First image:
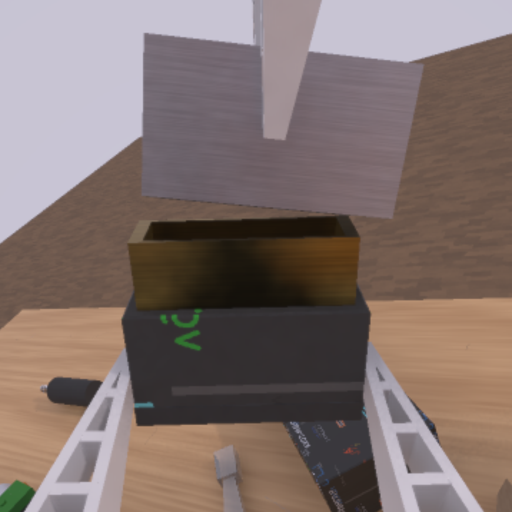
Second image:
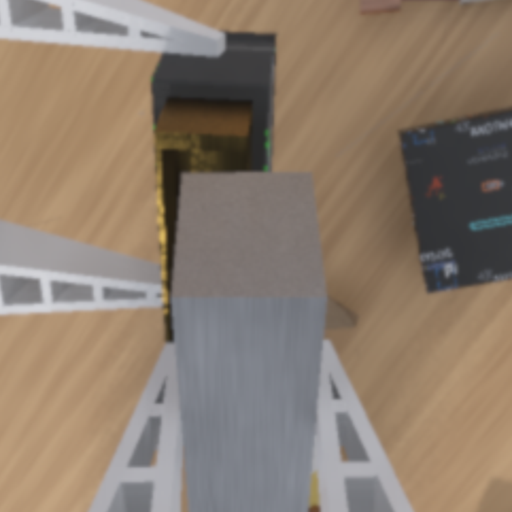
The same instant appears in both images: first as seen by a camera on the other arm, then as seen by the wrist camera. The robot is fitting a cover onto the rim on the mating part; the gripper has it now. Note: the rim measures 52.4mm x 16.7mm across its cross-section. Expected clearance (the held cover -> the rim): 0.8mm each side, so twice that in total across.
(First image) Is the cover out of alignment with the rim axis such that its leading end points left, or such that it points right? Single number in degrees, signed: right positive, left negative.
-6.8
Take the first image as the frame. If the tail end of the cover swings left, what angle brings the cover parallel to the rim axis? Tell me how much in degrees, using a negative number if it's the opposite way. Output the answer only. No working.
6.8
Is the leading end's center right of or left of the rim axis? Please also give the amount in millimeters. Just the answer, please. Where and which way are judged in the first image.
Right, 6 mm
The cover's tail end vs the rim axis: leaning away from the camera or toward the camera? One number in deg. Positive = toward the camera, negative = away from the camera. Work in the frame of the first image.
-4.3
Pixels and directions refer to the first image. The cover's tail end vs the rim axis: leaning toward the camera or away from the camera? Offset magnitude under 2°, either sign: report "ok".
Away
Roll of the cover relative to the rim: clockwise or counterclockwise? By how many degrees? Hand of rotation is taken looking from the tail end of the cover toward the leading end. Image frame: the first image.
Counterclockwise, 0.6°
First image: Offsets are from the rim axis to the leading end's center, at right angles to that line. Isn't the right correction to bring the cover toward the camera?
Yes
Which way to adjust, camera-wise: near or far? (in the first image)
Near.
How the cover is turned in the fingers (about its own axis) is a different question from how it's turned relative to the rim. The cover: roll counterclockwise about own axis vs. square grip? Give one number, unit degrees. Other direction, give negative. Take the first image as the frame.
-1.1
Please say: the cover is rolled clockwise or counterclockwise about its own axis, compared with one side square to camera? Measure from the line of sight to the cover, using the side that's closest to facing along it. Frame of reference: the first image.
Counterclockwise
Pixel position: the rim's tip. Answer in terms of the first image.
[243, 228]
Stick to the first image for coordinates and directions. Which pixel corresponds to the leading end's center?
[266, 199]
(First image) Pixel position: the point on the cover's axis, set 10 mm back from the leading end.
[270, 157]
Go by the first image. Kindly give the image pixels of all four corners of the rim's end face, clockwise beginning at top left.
[139, 220], [348, 215], [360, 237], [127, 243]
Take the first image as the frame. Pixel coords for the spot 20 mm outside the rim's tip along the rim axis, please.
[241, 140]
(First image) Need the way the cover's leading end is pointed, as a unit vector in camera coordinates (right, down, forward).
[-0.10, 0.90, 0.43]
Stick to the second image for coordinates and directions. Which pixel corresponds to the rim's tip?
[202, 259]
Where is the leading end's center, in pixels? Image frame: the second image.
[247, 298]
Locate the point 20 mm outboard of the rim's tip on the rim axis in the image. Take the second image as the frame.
[190, 319]
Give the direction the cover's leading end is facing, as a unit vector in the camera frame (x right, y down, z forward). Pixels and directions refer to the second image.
[-0.02, -0.67, 0.74]
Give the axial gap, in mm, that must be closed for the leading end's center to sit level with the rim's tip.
4 mm
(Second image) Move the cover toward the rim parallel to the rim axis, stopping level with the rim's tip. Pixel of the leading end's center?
[248, 285]
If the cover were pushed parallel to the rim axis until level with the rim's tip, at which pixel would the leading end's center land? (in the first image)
[266, 216]
